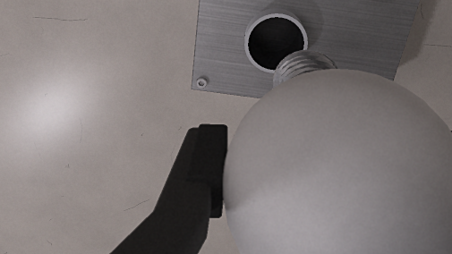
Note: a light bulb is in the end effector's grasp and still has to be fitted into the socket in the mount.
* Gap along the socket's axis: 35.3 mm
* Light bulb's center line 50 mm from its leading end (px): [331, 161]
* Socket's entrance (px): [276, 44]
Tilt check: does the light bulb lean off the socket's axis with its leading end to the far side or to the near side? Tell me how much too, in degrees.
Near side, 0.5°
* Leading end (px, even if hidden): [305, 79]
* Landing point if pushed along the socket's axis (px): [295, 48]
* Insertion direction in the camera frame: [0.02, -0.39, 0.92]
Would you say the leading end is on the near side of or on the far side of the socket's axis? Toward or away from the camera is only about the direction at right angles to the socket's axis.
Far side
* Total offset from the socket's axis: 9.5 mm
